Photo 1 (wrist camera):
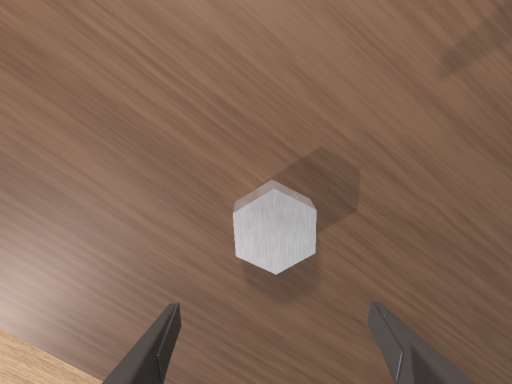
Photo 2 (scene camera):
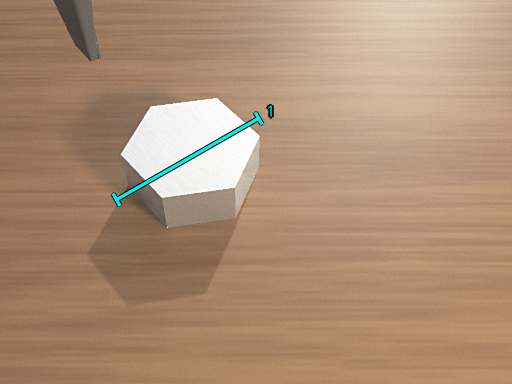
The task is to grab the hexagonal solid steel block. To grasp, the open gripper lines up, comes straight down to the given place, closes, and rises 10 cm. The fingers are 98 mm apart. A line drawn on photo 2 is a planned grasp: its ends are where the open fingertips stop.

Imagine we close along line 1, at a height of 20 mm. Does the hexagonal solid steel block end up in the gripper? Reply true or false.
true
